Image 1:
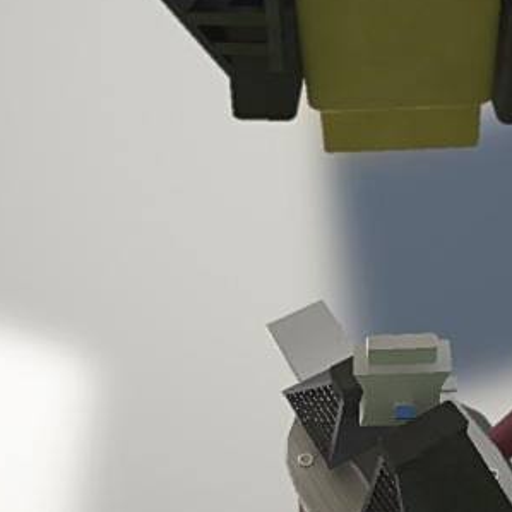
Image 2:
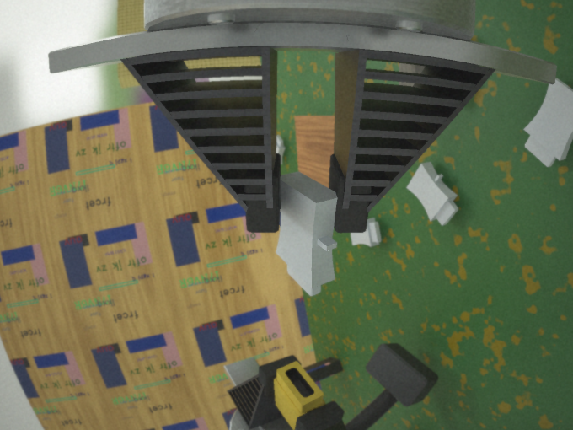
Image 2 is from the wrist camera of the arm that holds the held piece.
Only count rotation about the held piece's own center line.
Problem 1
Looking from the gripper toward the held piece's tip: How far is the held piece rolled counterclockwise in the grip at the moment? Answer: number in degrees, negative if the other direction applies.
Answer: 31
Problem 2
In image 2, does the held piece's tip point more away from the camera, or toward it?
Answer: Away
